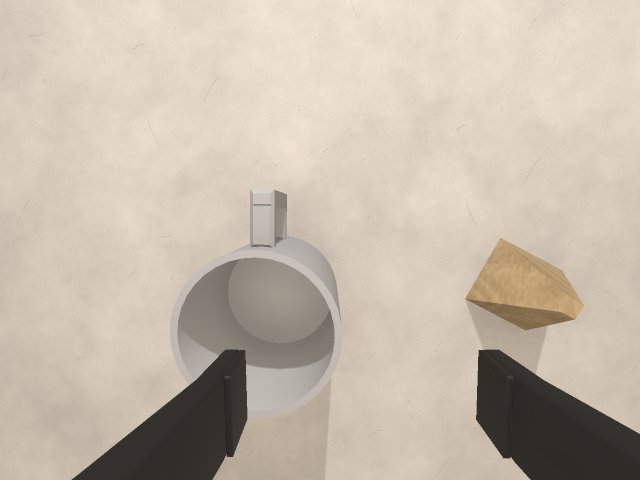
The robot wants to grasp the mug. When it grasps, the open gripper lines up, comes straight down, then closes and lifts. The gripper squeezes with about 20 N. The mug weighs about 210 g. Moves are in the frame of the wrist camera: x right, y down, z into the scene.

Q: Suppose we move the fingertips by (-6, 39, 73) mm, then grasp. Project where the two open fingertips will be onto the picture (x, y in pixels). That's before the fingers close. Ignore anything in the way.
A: (266, 399) and (401, 399)

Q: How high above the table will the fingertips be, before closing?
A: 63 mm

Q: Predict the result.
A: A finger hits the mug on the way in.
